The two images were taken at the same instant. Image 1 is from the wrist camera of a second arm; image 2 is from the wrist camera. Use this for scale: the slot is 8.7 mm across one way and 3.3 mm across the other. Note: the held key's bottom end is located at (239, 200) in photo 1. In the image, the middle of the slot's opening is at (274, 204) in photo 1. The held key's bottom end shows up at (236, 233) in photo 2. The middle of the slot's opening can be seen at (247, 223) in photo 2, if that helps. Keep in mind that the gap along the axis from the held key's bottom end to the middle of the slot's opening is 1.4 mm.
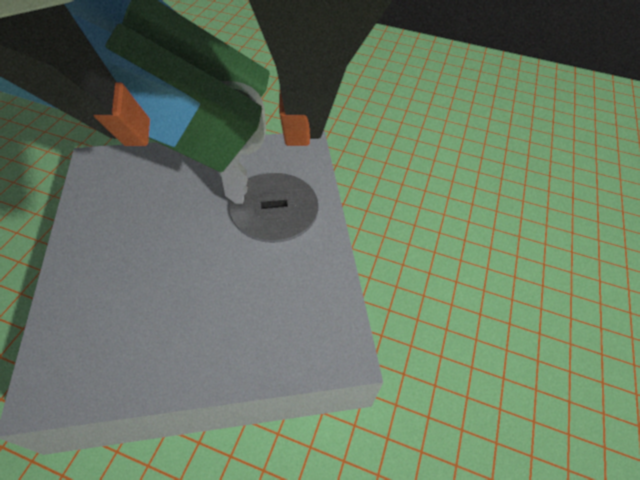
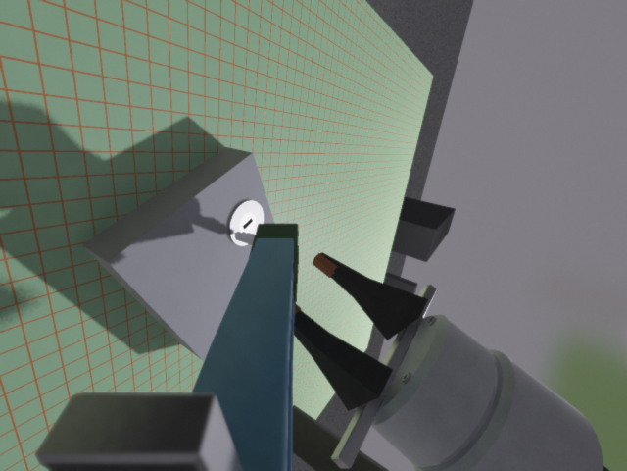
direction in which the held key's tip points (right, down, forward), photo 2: [-0.82, -0.22, 0.53]
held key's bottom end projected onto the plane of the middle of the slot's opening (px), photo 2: (234, 233)
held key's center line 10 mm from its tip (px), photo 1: (235, 176)

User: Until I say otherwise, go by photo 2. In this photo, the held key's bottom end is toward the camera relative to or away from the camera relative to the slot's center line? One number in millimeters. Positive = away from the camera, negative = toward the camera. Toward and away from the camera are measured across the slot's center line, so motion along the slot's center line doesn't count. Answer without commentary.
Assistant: -7.5
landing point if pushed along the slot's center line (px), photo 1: (240, 203)
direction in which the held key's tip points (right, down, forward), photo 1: [-0.02, 0.66, 0.75]
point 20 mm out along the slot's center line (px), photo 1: (270, 158)
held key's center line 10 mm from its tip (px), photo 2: (248, 237)
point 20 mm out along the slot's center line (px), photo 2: (272, 232)

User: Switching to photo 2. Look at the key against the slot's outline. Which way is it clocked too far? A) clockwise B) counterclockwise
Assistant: A

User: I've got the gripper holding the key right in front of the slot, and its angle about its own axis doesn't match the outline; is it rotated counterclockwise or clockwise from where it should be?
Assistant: It's rotated 12° clockwise from where it should be.

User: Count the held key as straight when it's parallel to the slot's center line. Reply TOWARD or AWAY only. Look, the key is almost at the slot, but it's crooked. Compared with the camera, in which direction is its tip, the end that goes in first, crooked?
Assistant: AWAY

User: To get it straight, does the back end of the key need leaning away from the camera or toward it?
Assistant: Away from the camera
